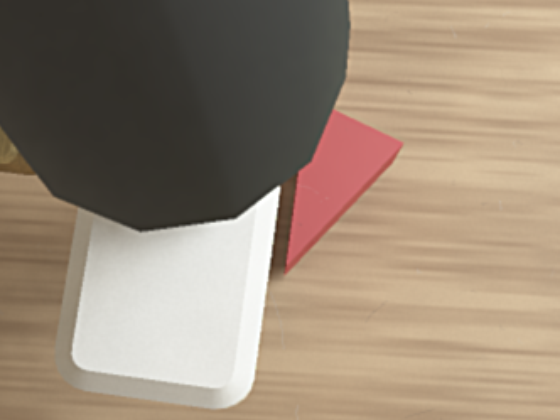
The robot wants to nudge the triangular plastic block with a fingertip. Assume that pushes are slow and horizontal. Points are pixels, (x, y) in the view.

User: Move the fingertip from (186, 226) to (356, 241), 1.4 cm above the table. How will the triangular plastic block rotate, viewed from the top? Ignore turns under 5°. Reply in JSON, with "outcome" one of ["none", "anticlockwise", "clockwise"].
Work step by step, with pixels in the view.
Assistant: In the view, it goes mostly right.
The center of mass is at (330, 177).
The push's line passes below the center of mass.
Pushing right, below the center of mass, turns it counterclockwise.
Answer: {"outcome": "anticlockwise"}
